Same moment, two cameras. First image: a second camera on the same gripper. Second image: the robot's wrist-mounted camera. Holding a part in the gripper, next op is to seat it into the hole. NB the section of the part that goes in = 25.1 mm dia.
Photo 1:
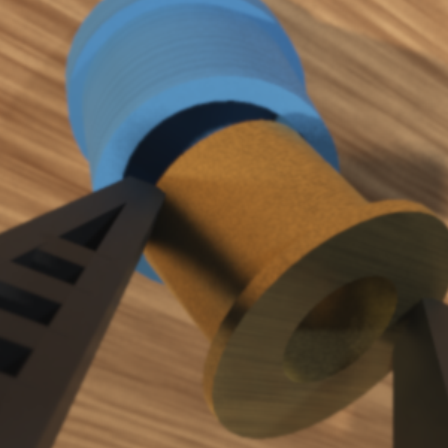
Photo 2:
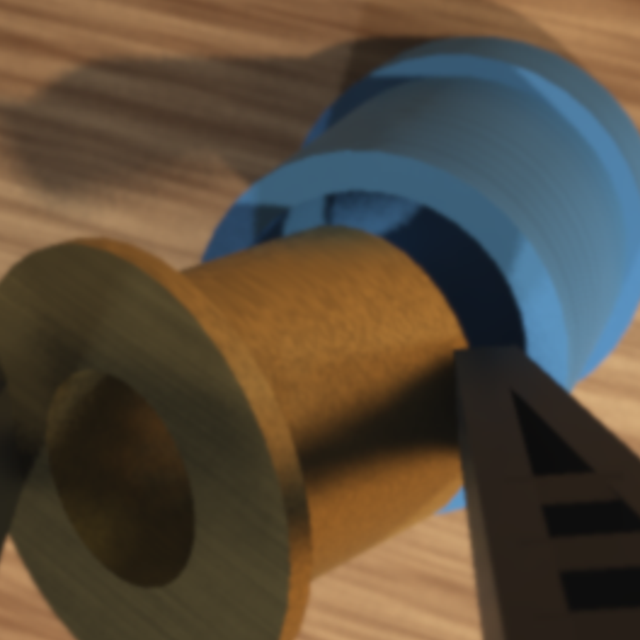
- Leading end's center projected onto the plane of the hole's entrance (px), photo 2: [377, 352]
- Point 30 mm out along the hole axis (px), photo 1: [269, 327]
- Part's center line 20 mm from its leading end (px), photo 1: [318, 304]
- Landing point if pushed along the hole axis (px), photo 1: [222, 183]
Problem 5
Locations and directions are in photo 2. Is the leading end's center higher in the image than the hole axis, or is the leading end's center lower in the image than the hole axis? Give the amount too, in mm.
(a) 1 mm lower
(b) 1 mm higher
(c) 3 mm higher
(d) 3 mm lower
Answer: a
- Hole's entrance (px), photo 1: [221, 190]
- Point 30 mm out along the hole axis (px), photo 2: [232, 507]
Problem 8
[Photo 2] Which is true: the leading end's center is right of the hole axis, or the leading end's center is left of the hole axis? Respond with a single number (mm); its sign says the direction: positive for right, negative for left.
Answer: 0
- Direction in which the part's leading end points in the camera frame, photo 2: [0.68, -0.27, 0.68]
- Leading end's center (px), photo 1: [229, 203]
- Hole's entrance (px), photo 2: [373, 341]
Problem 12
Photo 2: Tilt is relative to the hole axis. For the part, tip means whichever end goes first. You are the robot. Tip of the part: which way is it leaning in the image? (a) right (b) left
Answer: a
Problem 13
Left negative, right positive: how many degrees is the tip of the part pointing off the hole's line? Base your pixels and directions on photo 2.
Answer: 23.7°
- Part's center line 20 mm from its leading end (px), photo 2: [168, 458]
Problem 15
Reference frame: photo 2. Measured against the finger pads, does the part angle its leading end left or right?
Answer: Right
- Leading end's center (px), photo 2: [357, 377]
